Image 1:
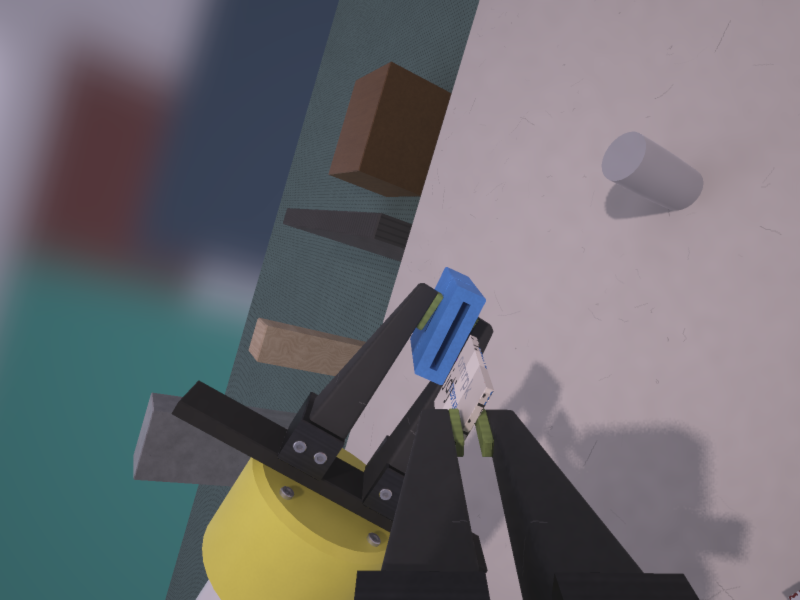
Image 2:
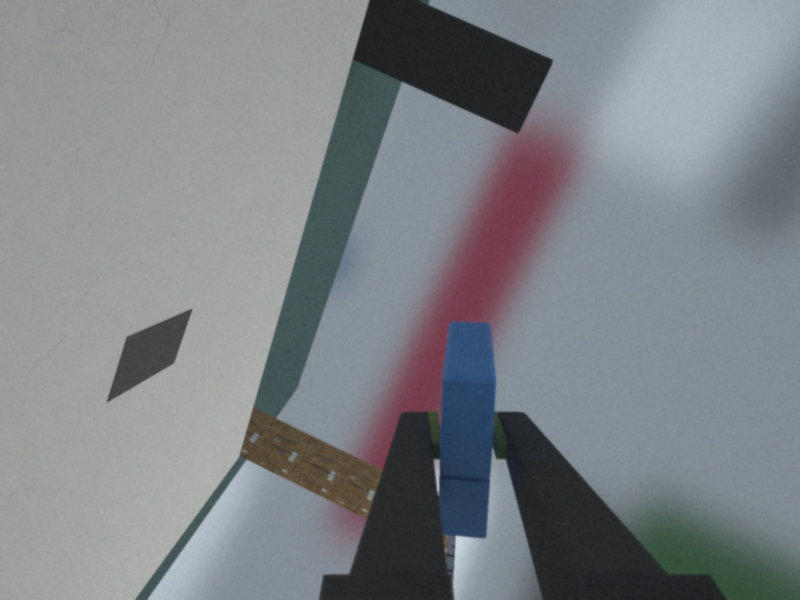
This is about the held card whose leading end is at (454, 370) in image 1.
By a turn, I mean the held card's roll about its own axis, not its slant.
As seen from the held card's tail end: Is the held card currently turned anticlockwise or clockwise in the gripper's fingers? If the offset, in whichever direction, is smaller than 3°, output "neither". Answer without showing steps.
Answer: Clockwise
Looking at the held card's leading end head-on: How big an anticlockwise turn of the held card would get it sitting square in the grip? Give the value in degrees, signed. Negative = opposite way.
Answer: -25
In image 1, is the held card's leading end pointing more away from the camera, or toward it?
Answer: Away
